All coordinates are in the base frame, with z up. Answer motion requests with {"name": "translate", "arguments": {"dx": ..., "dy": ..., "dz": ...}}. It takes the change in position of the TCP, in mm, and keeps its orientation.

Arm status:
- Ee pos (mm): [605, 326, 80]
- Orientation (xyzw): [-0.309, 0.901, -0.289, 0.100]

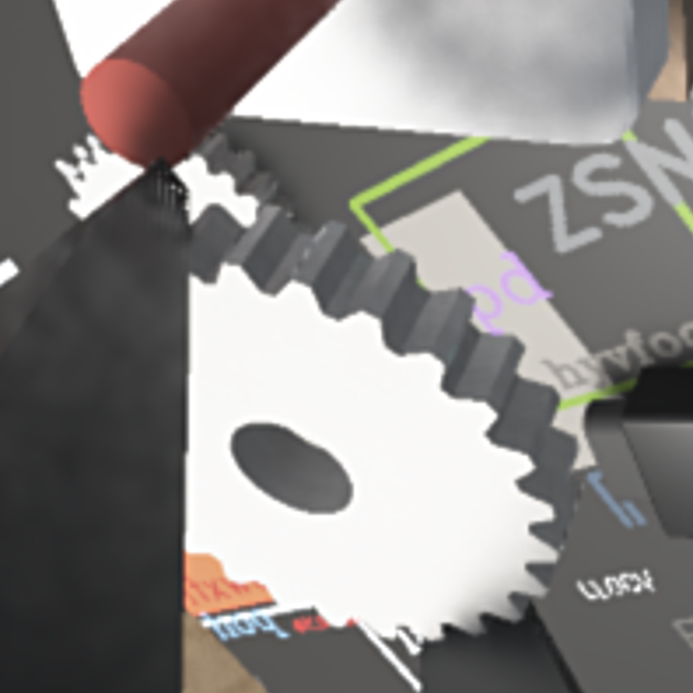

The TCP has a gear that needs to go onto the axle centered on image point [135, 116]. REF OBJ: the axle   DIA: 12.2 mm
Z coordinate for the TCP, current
80 mm
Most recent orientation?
[-0.309, 0.901, -0.289, 0.100]
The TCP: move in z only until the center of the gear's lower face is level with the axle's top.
{"name": "translate", "arguments": {"dx": 0, "dy": 0, "dz": -5}}
